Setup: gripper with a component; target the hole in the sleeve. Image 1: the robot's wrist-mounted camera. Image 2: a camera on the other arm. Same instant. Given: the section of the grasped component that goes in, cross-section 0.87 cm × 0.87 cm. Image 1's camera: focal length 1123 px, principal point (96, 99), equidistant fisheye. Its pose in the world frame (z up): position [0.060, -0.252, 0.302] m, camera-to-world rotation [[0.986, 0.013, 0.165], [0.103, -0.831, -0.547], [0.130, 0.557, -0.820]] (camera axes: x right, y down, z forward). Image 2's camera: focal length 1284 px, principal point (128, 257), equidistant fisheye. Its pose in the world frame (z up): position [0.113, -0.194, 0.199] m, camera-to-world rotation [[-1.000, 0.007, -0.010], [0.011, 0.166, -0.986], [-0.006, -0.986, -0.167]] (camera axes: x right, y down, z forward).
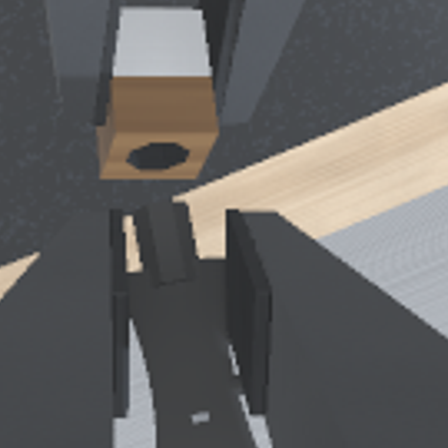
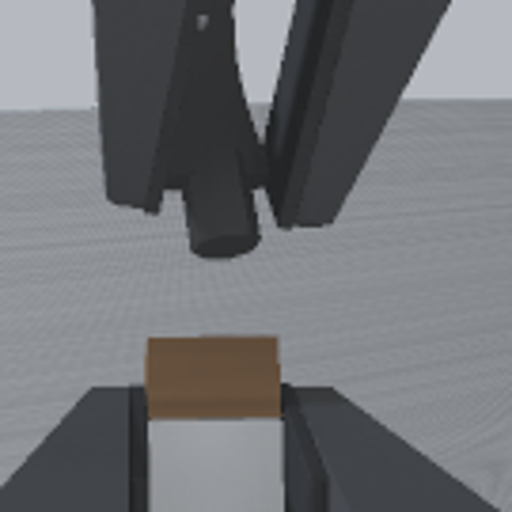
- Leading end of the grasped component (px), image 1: (159, 209)
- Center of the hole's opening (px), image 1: (157, 156)
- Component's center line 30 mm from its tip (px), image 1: (196, 400)
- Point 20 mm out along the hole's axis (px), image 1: (169, 271)
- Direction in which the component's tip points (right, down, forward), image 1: [-0.17, -0.91, 0.39]
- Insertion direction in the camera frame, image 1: [-0.07, -0.87, 0.48]
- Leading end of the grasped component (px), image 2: (226, 247)
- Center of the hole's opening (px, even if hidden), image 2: (208, 351)
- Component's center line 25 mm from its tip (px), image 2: (198, 82)
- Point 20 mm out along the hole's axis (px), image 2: (204, 209)
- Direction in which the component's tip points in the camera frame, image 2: [0.12, 0.92, -0.37]
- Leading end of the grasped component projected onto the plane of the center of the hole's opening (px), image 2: (229, 339)
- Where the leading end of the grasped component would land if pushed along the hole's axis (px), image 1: (152, 138)
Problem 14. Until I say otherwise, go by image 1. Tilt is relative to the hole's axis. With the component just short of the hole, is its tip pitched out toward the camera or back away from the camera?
Out toward the camera
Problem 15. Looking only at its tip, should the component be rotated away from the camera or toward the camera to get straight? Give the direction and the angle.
Away from the camera, 6.3°
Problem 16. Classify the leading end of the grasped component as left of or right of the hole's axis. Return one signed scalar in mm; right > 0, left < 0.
-1
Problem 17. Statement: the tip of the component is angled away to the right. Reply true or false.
false
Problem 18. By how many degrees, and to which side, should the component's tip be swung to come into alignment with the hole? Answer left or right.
5.0 degrees, right
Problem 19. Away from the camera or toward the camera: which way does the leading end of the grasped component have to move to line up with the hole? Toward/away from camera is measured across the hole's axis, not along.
Away
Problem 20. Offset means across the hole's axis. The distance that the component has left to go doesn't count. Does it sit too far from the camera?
No.
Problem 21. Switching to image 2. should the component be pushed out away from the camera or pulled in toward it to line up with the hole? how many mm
pushed out away from the camera, 6 mm
